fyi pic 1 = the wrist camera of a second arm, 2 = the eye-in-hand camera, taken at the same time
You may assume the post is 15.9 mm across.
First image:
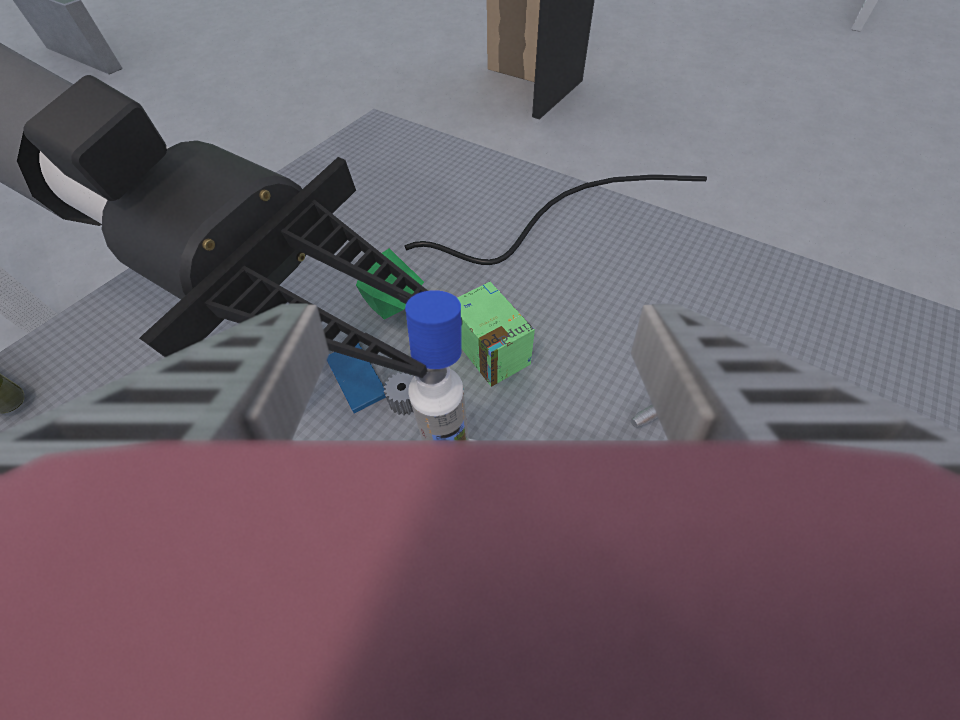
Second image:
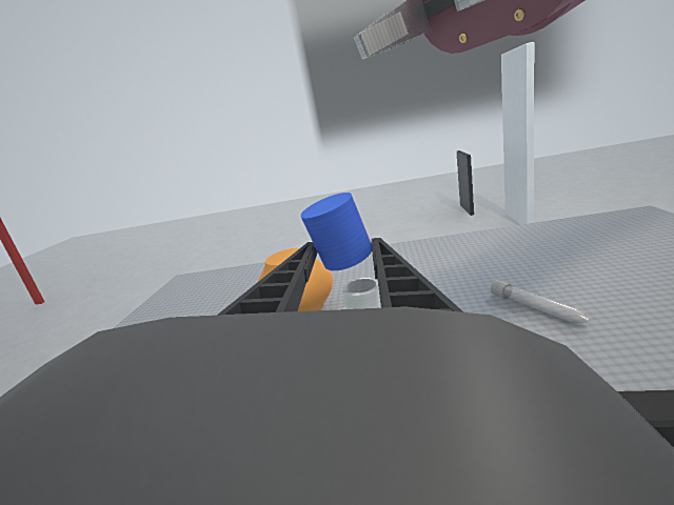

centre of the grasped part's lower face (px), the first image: (436, 352)
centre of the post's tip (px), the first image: (432, 372)
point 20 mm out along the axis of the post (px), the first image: (426, 345)
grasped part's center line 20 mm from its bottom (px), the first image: (433, 314)
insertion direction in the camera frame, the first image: [0.03, 0.57, 0.82]
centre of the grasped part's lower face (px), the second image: (348, 256)
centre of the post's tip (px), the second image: (360, 285)
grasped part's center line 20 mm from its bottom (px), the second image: (329, 213)
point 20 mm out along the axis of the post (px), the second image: (352, 241)
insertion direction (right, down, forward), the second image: [0.18, 0.92, 0.34]
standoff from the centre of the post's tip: 13.0 mm
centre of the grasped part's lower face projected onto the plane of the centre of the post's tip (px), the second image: (353, 284)
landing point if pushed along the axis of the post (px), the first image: (439, 369)

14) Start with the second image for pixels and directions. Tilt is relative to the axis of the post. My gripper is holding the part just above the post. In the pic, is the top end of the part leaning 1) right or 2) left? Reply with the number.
2

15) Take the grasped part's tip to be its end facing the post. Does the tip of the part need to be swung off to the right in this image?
No.

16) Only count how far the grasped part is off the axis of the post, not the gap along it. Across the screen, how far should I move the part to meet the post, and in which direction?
2.8 mm to the right

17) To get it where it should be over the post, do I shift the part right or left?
right

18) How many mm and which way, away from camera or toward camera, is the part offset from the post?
2.0 mm away from the camera.

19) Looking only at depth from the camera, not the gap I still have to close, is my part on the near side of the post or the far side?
It's on the far side.

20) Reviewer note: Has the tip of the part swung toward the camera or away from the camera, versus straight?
The tip has swung 3° away from the camera.

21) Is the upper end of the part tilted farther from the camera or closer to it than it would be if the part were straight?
closer
